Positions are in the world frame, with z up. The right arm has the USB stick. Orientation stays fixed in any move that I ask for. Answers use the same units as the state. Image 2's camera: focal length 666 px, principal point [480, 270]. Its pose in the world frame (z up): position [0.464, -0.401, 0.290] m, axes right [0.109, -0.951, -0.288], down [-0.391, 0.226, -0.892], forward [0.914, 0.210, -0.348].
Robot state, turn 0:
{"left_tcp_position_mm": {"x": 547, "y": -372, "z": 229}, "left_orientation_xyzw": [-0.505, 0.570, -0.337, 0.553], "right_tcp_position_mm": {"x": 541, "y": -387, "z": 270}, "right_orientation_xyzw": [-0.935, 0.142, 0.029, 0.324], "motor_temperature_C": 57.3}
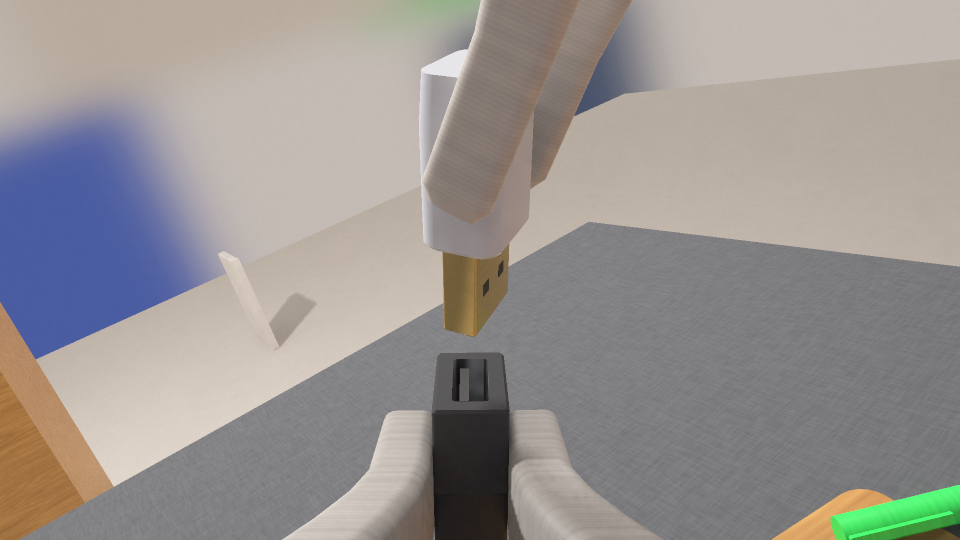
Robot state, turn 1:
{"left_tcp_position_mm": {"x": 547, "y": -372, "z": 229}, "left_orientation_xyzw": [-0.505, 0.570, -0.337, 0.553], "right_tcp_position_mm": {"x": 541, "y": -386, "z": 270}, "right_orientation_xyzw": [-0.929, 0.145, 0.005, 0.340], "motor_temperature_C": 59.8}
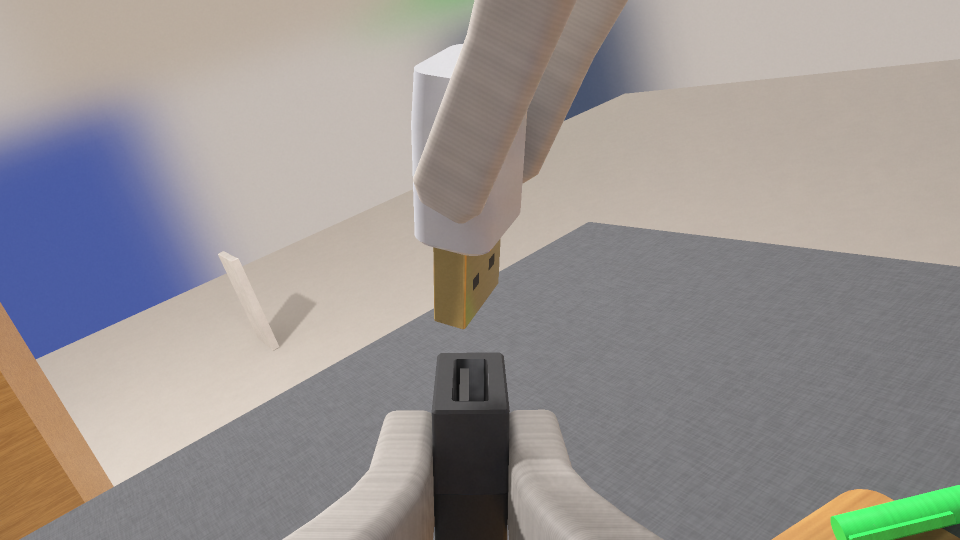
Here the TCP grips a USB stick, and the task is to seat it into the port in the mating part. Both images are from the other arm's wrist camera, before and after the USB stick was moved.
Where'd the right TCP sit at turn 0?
{"x": 541, "y": -387, "z": 270}
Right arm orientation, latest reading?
[-0.929, 0.145, 0.005, 0.340]
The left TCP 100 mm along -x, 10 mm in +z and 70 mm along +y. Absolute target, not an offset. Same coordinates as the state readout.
{"x": 447, "y": -302, "z": 239}
